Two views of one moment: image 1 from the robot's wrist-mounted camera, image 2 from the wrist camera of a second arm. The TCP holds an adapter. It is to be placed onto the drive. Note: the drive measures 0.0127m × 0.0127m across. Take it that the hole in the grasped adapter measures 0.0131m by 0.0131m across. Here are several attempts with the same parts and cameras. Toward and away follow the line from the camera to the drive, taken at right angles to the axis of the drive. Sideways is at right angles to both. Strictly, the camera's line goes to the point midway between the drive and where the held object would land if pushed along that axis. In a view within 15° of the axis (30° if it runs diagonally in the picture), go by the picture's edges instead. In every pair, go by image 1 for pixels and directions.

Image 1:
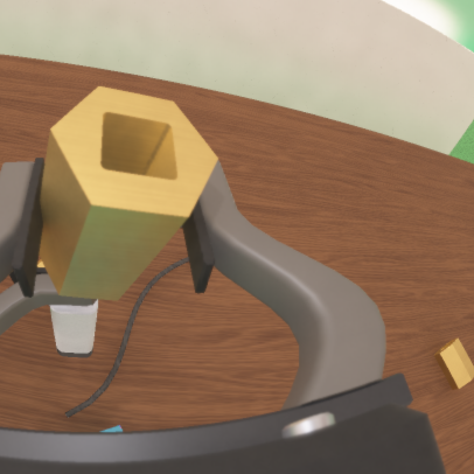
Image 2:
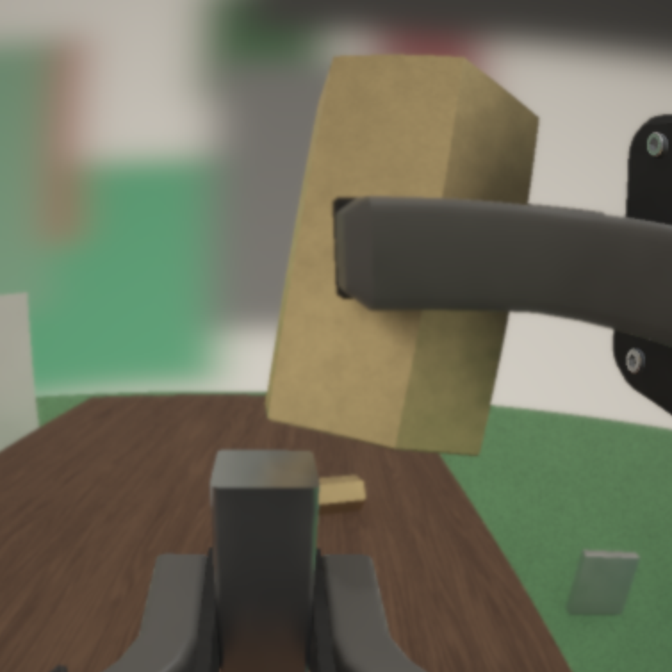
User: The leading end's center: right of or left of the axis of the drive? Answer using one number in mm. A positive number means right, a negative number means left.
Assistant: 4.8
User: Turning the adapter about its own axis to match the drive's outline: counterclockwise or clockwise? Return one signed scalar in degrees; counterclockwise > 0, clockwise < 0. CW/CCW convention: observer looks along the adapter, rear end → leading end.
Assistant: -1
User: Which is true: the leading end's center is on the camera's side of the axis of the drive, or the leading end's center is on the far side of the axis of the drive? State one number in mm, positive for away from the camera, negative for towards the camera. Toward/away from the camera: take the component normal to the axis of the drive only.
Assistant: -13.2
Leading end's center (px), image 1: (90, 252)
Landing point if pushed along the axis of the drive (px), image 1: (89, 259)

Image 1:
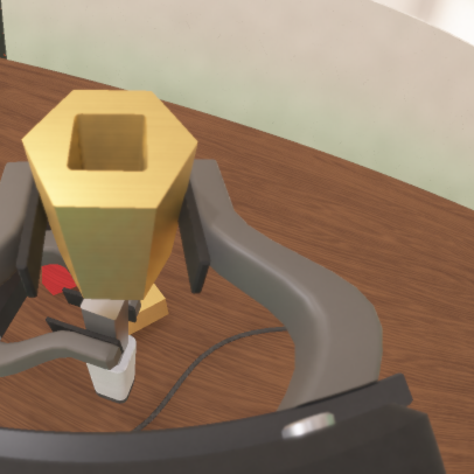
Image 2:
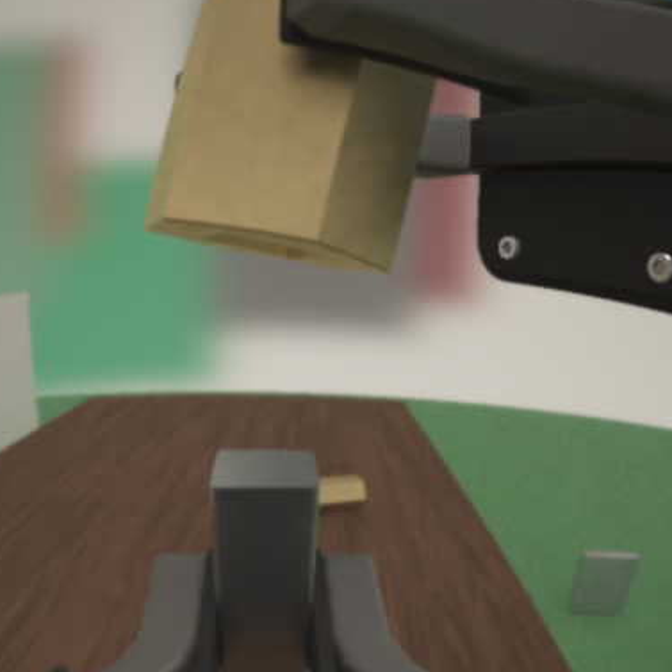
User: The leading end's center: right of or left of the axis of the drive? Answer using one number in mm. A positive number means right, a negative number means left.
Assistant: 4.1
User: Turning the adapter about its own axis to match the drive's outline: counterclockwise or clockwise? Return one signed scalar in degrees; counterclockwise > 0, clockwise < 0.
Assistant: -20
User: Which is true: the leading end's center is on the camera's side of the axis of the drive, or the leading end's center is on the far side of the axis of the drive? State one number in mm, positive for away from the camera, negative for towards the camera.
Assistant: -1.0
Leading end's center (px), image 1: (114, 254)
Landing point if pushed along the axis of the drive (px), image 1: (117, 300)

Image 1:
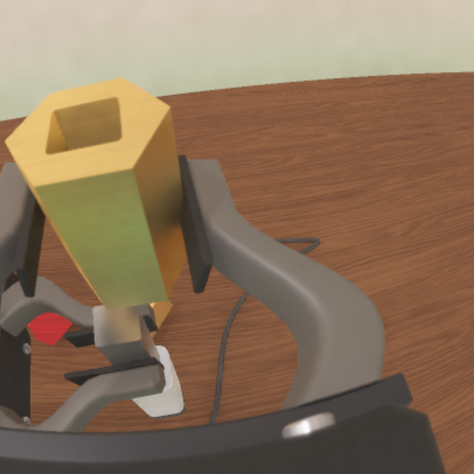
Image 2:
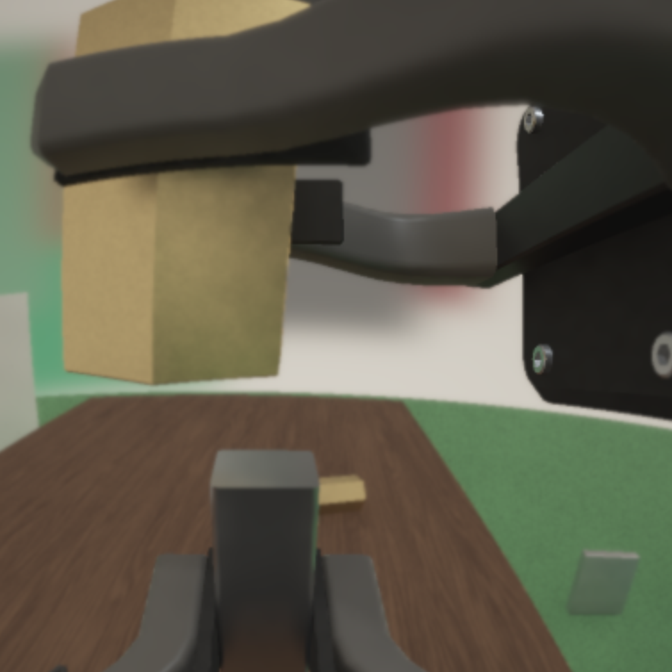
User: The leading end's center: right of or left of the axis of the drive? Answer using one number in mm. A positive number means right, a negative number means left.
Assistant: 11.3
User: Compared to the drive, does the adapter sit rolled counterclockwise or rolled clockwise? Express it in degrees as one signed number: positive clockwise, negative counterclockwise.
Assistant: 2
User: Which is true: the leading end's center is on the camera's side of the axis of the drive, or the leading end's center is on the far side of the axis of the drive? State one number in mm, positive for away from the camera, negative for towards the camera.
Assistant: 8.8
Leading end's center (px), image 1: (133, 261)
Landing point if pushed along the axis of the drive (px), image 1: (141, 282)
